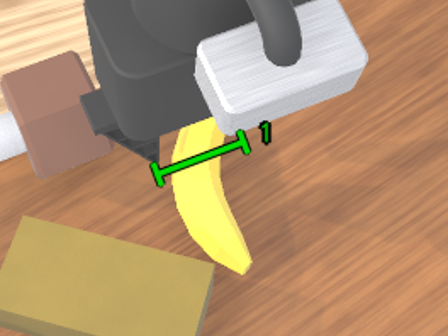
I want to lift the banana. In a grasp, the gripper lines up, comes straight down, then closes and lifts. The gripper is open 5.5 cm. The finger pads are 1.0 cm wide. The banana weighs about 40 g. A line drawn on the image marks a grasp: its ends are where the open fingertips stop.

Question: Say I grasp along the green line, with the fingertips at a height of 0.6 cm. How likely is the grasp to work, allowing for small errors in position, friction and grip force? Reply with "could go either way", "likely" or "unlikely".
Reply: likely
